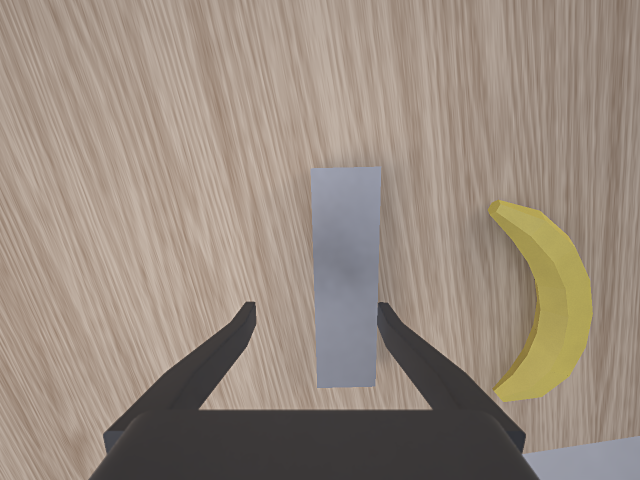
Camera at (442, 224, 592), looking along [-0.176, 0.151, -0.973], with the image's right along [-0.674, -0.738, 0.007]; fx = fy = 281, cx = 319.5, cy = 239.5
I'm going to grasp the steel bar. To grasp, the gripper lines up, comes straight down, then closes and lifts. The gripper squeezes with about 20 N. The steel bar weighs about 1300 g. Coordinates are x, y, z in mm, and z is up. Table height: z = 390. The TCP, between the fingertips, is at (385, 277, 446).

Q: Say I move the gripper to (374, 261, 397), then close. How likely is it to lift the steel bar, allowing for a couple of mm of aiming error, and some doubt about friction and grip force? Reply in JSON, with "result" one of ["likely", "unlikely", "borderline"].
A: {"result": "likely"}

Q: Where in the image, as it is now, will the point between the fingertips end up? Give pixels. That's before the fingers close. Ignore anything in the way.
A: (343, 278)

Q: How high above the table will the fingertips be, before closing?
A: 7 mm

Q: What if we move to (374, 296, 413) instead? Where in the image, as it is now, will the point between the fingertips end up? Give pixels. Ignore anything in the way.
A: (307, 318)

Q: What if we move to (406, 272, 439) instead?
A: (297, 277)

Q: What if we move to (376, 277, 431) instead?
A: (326, 310)
